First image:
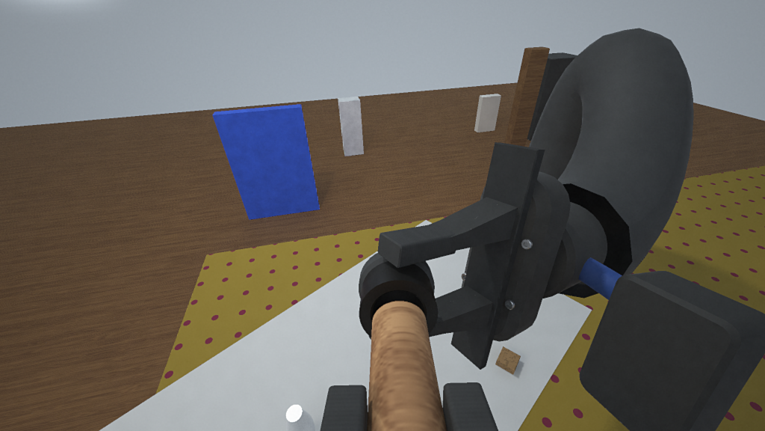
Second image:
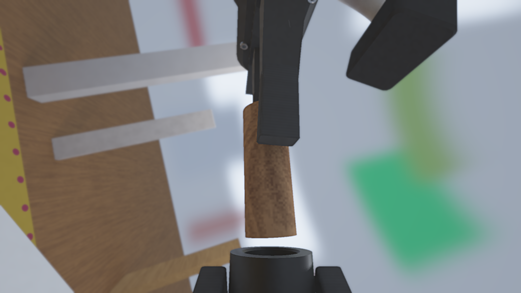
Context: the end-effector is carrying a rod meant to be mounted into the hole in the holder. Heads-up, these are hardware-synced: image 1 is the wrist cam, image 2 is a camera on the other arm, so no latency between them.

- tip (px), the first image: (399, 323)
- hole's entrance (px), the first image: (398, 314)
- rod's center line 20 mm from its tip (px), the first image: (402, 371)
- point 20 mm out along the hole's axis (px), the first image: (401, 356)
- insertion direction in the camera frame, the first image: [0.00, -0.32, 0.95]
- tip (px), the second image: (270, 235)
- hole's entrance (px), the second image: (270, 250)
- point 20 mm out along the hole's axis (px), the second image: (270, 193)
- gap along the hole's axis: 5 mm
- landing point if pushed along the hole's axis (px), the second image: (271, 250)
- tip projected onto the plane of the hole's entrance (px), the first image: (398, 314)
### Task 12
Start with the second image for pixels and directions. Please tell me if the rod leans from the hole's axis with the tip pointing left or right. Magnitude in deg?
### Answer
3° right
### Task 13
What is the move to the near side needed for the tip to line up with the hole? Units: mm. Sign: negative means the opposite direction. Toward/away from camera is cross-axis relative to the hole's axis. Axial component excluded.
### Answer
0
